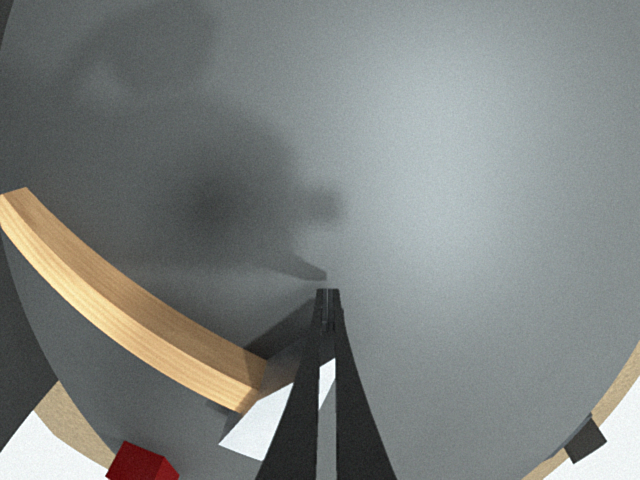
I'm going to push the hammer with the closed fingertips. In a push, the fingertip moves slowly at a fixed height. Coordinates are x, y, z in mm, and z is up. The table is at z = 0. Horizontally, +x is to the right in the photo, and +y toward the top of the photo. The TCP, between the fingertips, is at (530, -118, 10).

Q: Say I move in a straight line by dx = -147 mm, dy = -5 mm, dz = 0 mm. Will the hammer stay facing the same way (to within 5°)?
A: No.
